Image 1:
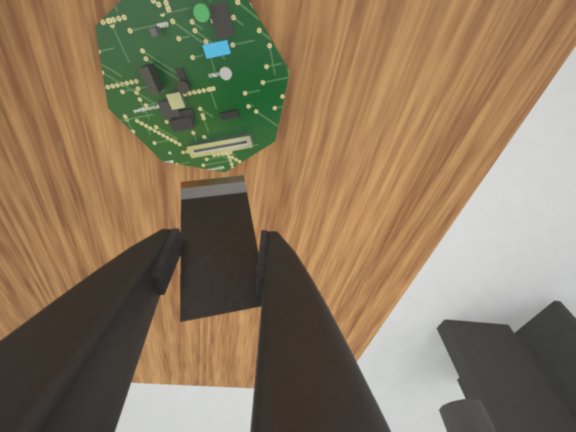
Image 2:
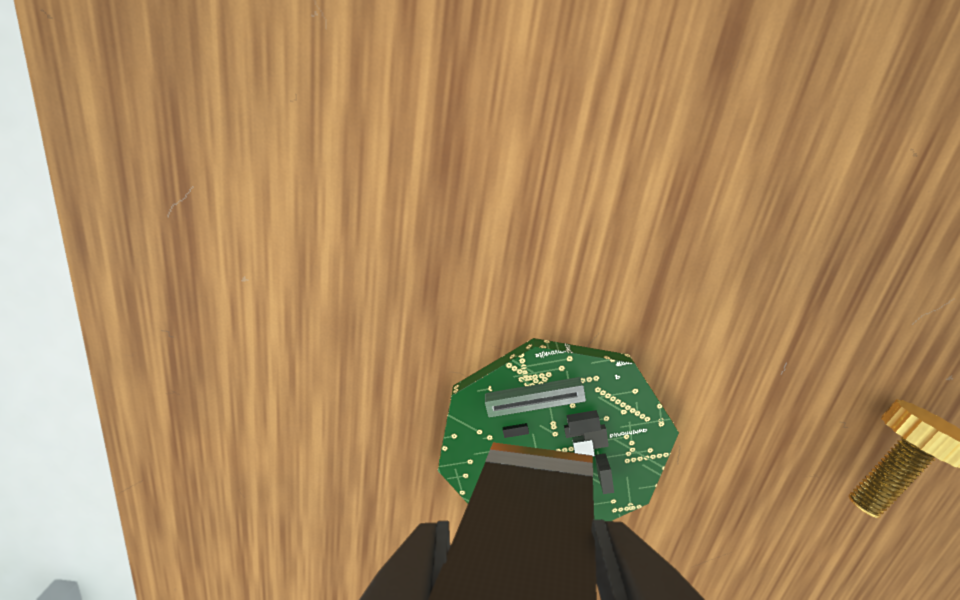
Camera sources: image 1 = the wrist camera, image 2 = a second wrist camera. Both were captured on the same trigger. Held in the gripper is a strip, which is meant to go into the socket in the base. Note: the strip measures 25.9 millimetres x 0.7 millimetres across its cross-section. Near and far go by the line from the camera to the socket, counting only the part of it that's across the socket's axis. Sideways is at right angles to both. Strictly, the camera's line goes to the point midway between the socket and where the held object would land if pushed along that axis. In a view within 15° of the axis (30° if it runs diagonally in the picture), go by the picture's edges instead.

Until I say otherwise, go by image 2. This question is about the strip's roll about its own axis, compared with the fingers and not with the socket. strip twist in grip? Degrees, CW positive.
+2°
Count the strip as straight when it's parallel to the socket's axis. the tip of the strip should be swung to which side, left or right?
left
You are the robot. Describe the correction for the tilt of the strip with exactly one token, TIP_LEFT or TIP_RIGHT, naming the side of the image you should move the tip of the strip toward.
TIP_LEFT
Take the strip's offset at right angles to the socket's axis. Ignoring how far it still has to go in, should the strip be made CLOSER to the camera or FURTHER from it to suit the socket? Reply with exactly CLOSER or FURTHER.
FURTHER
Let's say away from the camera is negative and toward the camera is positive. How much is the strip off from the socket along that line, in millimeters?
+3 mm
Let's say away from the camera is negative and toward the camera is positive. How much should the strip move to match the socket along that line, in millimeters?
-3 mm
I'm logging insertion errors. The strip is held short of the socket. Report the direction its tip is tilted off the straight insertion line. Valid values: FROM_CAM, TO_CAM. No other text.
FROM_CAM
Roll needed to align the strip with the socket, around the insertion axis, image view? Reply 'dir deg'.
ccw 12
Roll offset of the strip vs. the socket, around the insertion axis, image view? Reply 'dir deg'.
cw 12
